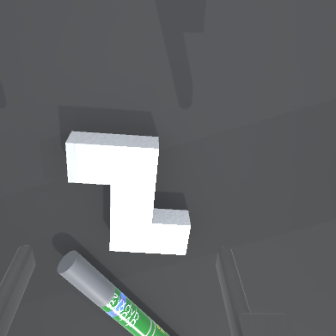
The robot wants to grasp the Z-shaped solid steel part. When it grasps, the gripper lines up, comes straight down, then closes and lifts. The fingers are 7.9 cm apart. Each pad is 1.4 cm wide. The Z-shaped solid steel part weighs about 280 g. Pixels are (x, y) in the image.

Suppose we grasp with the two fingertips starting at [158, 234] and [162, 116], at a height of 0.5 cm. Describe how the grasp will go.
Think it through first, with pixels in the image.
Way in: a finger hits the Z-shaped solid steel part at [149, 247].
Answer: A finger hits the Z-shaped solid steel part on the way in.
